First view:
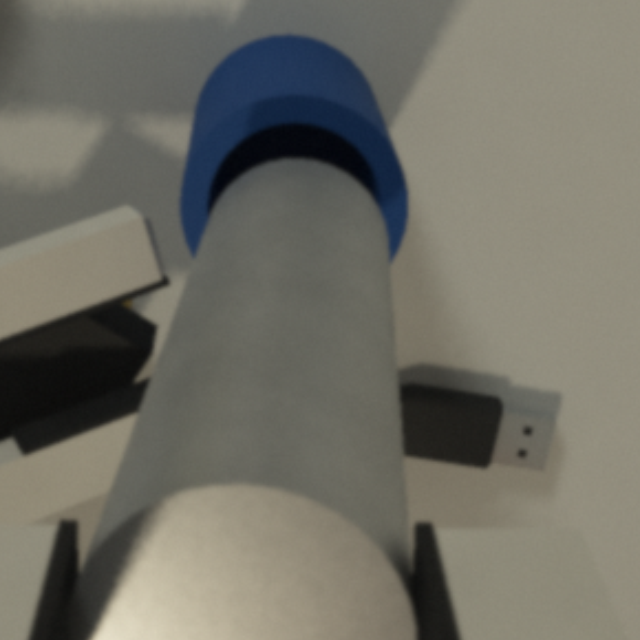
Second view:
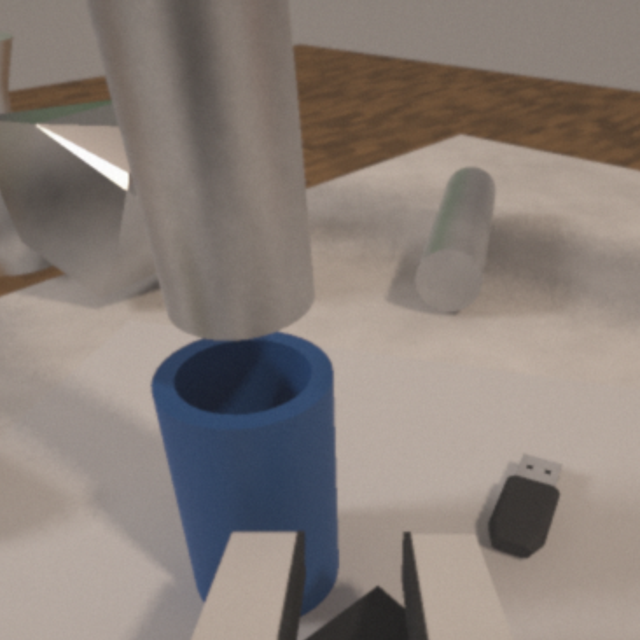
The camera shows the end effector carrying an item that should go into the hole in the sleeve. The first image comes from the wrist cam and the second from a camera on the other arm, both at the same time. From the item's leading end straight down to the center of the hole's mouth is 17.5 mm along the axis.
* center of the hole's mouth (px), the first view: (294, 207)
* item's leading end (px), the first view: (296, 248)
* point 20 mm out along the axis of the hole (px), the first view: (297, 243)
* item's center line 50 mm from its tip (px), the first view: (280, 361)
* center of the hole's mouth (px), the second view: (243, 374)
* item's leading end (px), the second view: (241, 299)
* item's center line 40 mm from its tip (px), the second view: (202, 70)
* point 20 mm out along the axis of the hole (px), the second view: (232, 286)
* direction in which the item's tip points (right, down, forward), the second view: [0.03, 0.76, 0.65]
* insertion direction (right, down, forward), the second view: [0.00, 0.80, 0.60]
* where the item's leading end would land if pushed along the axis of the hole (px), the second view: (250, 375)
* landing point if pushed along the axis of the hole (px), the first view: (293, 217)
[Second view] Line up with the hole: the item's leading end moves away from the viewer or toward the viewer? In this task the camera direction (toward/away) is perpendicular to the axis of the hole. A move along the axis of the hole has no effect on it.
away
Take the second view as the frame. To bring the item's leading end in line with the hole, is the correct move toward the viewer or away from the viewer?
away
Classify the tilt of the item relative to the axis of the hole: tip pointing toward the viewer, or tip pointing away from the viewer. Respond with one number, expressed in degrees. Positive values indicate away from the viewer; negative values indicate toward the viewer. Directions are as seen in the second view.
3
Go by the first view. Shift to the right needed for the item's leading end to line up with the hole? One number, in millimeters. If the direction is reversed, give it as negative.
0.3
